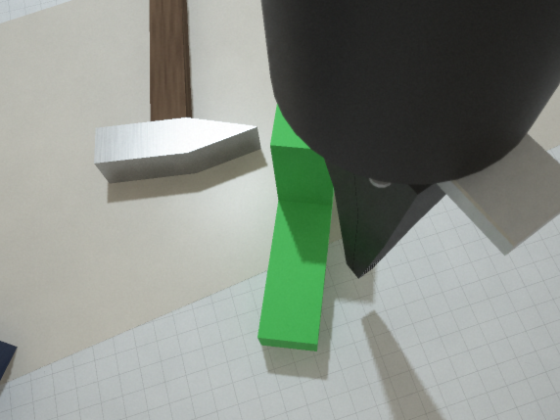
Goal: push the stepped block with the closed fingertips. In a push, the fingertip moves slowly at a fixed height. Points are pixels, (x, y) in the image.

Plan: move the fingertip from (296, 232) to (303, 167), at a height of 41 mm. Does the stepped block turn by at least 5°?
No
